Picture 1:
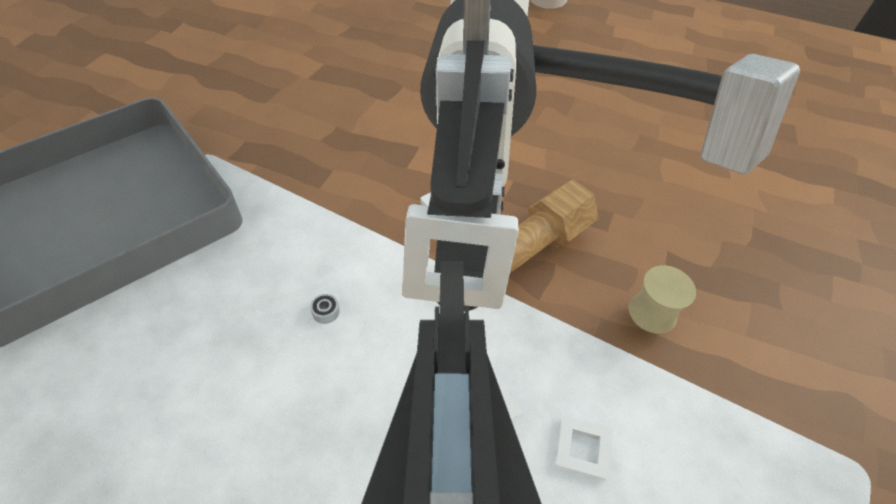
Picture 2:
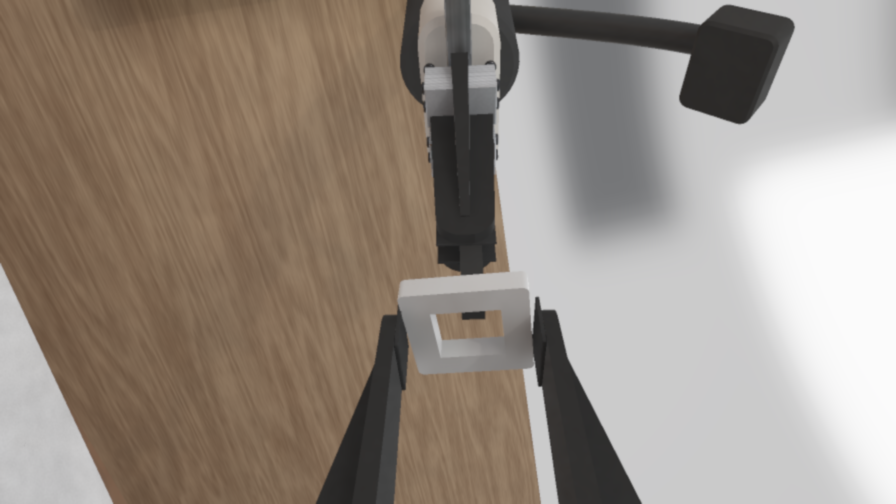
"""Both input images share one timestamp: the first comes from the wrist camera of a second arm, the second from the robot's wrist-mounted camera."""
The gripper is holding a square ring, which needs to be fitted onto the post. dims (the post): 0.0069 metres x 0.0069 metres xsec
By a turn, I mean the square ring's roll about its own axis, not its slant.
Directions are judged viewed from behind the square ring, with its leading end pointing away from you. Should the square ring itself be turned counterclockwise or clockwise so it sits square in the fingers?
clockwise
